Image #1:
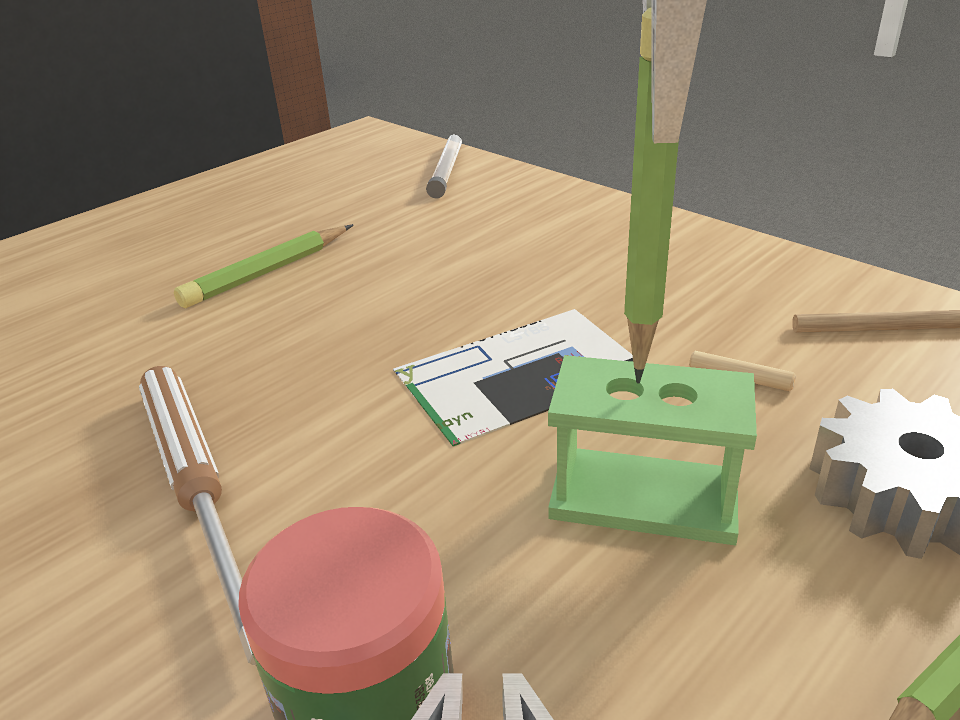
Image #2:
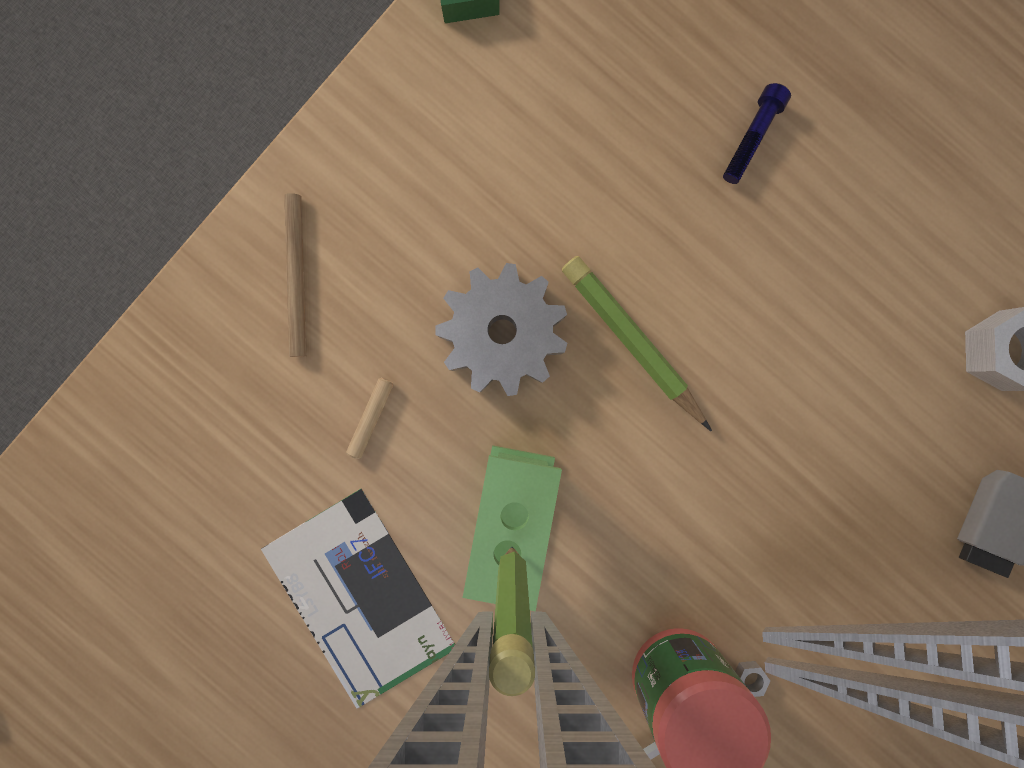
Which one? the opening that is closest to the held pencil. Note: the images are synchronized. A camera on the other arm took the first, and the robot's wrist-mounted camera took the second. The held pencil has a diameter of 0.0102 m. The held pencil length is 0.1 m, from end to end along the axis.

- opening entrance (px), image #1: (624, 388)
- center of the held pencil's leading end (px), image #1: (638, 382)
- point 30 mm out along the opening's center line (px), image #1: (630, 299)
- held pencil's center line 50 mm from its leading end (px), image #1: (650, 221)
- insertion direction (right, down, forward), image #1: [0.05, 0.82, 0.57]
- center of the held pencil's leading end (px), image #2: (511, 548)
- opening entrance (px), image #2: (507, 554)
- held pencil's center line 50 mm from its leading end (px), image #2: (511, 593)
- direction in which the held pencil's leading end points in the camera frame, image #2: [0.00, 0.00, 1.00]
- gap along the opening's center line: 3 mm
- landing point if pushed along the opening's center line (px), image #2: (511, 545)
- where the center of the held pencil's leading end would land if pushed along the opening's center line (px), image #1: (637, 392)
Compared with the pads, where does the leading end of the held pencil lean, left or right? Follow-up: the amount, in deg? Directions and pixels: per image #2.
0.0°
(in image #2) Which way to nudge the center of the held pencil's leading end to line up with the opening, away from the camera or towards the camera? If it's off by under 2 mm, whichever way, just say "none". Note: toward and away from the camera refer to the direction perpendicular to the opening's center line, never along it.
away
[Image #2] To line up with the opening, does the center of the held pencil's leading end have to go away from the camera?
yes
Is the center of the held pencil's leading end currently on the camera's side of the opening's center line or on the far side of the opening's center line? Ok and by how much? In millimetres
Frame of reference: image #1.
camera's side, 1 mm
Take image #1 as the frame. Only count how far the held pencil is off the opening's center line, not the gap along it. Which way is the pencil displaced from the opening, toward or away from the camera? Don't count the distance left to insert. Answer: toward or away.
toward
